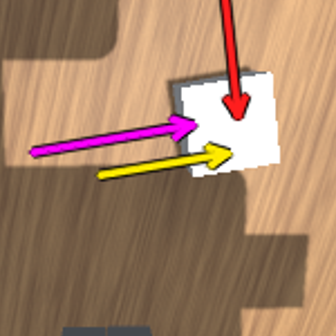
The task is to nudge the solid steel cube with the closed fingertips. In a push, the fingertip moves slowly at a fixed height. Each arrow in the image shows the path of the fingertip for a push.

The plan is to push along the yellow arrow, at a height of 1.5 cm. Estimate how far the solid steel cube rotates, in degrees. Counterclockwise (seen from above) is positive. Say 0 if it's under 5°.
44
